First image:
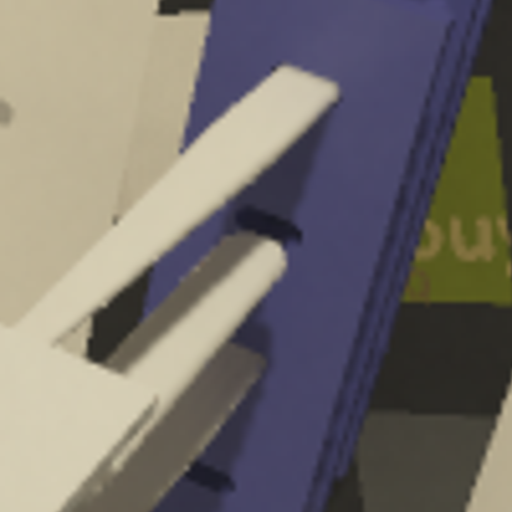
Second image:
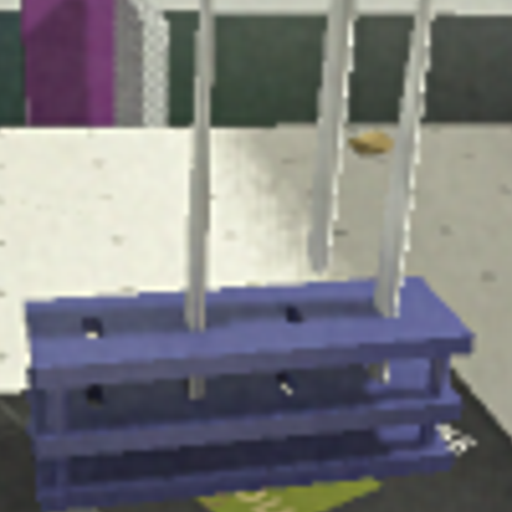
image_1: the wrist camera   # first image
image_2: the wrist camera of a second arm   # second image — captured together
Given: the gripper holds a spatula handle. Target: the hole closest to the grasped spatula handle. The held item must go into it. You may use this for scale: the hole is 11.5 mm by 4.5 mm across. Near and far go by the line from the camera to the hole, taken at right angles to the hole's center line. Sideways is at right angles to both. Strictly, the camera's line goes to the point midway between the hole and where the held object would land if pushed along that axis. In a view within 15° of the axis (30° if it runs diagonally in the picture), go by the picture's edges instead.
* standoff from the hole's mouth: 13.1 mm
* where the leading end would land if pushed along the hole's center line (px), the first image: [293, 210]
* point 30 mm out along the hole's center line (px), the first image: [193, 310]
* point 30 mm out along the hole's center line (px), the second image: [301, 201]
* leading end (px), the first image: [263, 243]
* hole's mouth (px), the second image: [291, 313]
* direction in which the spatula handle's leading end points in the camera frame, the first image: [0.33, -0.32, 0.89]
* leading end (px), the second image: [316, 270]
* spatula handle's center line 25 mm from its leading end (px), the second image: [326, 172]
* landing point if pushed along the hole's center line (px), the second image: [312, 318]
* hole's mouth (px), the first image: [268, 226]
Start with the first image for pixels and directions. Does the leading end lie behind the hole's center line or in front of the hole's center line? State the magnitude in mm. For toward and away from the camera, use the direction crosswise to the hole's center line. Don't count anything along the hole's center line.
5.3 mm in front
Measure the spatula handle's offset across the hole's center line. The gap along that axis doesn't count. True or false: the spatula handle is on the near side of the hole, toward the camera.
True
